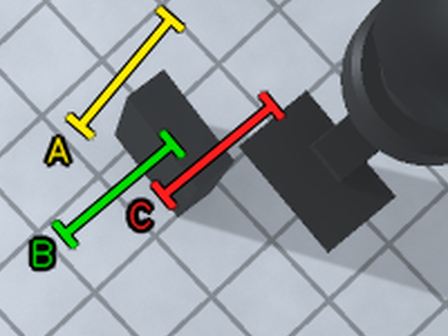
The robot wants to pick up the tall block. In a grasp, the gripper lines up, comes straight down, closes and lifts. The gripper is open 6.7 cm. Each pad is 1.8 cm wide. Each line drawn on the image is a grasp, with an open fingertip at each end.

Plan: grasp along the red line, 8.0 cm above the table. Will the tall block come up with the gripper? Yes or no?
Yes
